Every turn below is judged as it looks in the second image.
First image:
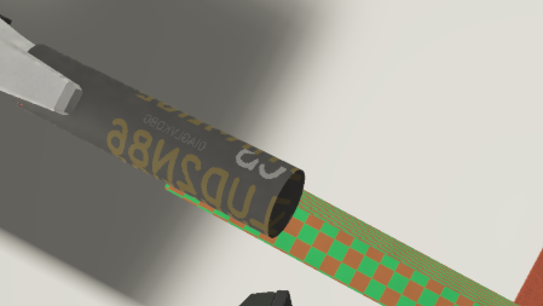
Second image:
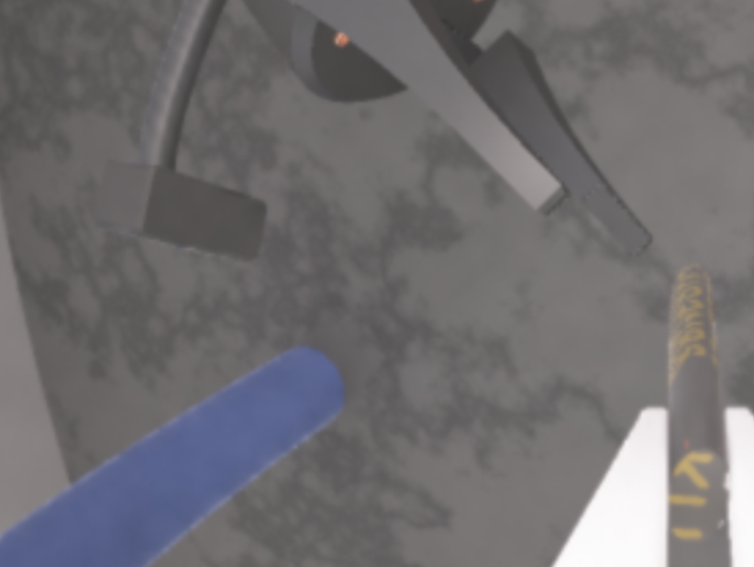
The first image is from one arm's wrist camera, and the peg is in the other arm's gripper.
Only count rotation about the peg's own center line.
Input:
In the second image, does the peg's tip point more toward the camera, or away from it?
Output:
Away
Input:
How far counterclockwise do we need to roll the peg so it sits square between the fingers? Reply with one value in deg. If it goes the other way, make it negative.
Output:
6
